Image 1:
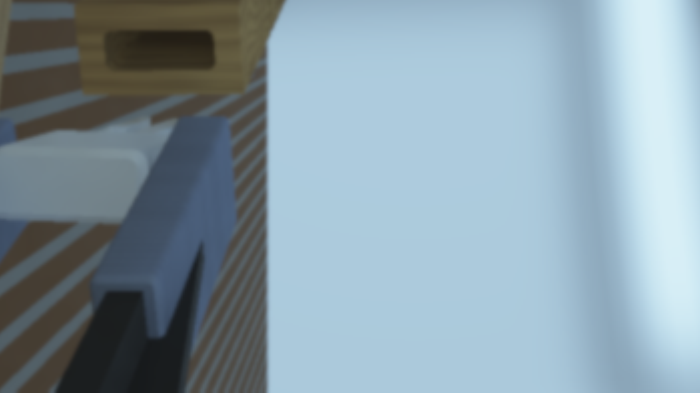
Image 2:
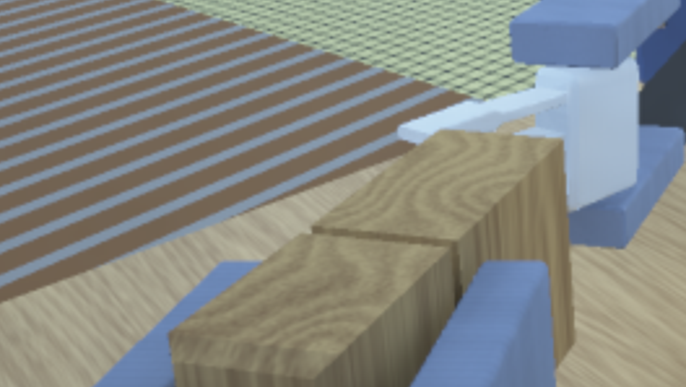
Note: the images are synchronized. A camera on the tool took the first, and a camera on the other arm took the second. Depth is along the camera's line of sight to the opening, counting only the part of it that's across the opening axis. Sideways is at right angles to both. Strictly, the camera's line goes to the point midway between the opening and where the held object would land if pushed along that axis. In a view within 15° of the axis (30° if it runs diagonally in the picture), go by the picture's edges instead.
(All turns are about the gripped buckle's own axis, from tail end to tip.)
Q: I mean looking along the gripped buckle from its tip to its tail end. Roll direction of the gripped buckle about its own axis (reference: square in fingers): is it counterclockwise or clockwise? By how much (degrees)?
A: 1° counterclockwise
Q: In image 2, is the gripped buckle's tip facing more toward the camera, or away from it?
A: toward
